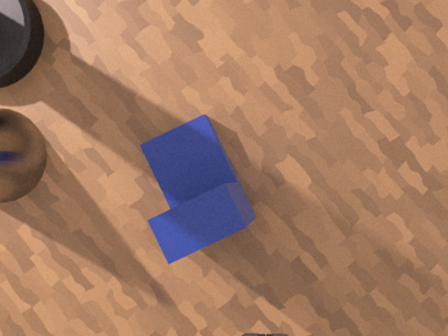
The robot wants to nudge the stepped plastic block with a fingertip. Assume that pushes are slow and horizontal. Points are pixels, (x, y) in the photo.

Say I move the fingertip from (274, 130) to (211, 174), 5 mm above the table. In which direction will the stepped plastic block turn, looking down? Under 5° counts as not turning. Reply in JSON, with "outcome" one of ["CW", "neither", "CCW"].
{"outcome": "CCW"}
